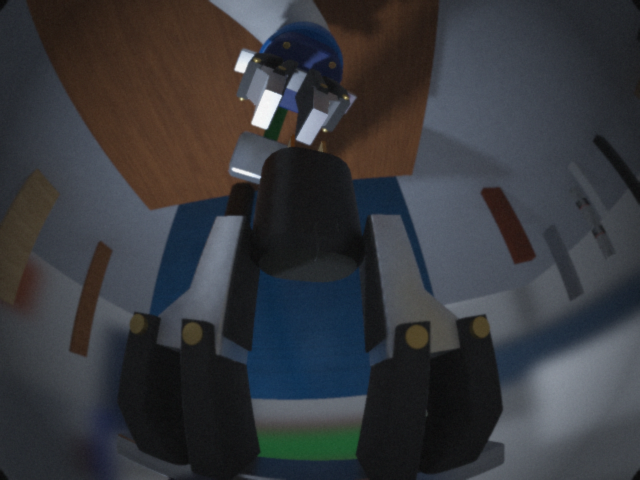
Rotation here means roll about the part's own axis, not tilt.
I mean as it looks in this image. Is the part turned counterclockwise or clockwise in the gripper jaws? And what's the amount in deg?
19 deg clockwise
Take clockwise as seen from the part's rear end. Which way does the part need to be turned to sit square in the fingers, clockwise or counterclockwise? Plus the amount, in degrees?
19 deg counterclockwise
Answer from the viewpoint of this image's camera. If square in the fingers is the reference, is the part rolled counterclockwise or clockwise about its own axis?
Clockwise
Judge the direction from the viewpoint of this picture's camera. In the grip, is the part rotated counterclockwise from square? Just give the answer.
No
